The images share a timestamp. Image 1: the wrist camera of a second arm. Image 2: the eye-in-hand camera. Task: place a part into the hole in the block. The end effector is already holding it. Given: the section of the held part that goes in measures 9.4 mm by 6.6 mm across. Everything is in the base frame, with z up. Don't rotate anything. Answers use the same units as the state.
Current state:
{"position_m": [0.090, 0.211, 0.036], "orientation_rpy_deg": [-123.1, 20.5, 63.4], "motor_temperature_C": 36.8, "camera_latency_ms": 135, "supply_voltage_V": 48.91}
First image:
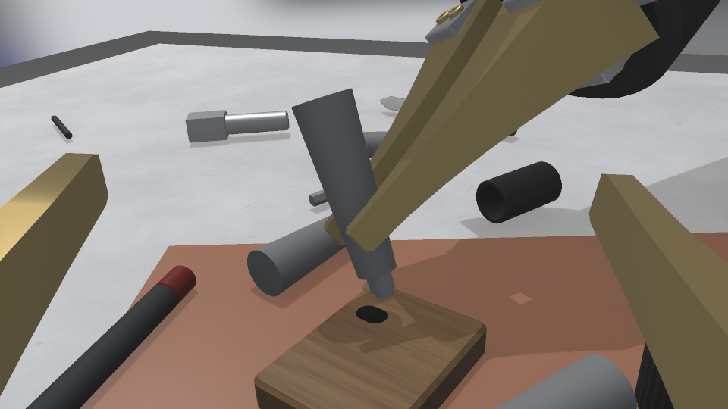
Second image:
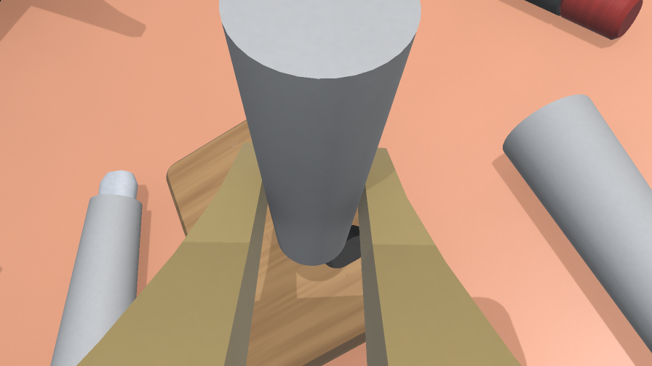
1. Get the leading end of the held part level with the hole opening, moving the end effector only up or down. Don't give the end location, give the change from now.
[0.000, 0.000, -0.009]

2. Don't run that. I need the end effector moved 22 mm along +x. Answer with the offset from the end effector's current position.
[0.022, 0.000, 0.000]
